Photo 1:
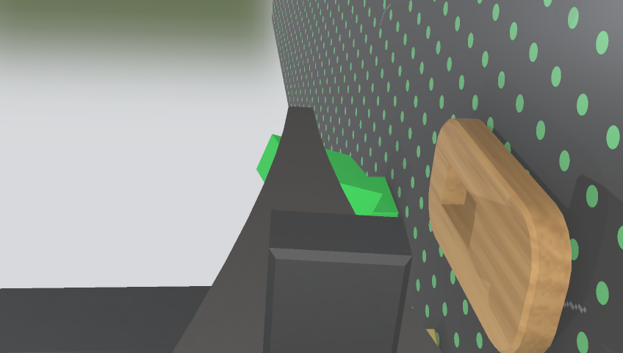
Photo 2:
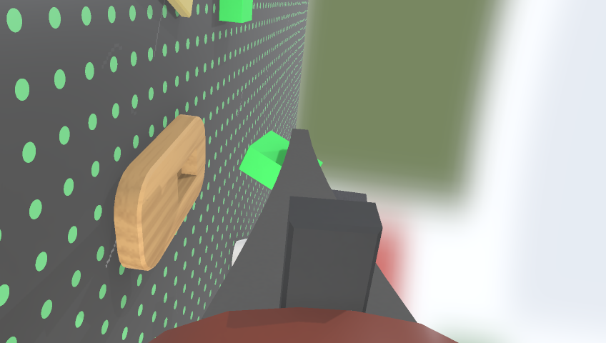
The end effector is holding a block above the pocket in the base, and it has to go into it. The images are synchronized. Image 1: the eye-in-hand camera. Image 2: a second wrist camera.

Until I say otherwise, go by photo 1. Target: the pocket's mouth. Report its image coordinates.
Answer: x=458, y=204
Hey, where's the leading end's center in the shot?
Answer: x=357, y=191
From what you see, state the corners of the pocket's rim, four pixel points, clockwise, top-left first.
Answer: x=448, y=162, x=477, y=204, x=468, y=250, x=441, y=204
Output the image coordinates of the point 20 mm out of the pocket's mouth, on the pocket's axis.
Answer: x=366, y=204
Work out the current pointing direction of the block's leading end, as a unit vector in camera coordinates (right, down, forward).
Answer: [0.85, 0.21, 0.49]
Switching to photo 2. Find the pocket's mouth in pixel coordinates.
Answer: x=187, y=174
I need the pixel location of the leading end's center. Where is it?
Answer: x=255, y=148
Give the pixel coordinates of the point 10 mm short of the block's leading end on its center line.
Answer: x=279, y=164
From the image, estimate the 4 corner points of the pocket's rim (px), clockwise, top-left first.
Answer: x=196, y=147, x=197, y=175, x=178, y=204, x=177, y=173
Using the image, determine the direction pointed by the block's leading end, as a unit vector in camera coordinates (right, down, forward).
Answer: [-0.84, -0.53, 0.09]
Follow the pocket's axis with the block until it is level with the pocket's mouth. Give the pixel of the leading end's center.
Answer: x=201, y=142
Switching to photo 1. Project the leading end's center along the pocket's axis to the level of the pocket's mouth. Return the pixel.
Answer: x=435, y=191
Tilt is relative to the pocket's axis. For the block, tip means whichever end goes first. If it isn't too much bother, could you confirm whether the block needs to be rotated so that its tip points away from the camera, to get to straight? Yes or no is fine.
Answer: No
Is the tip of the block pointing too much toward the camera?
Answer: No
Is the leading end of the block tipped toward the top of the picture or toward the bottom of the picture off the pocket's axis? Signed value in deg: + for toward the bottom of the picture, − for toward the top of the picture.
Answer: 11
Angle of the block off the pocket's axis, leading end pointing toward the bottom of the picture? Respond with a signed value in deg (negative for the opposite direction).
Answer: 11
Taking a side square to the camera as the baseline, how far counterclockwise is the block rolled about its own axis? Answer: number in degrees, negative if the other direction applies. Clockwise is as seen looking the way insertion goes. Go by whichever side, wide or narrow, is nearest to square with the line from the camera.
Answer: -23
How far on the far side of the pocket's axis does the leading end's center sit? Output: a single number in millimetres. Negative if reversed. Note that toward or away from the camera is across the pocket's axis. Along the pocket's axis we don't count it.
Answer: 15.6
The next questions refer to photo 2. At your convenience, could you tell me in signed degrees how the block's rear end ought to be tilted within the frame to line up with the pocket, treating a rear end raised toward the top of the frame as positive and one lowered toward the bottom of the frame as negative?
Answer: +25°
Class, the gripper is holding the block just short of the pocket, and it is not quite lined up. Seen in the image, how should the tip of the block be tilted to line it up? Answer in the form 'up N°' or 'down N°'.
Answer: down 25°
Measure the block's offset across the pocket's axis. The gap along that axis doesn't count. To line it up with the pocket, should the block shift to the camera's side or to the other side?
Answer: the camera's side
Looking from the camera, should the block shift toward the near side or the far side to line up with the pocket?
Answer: Near side
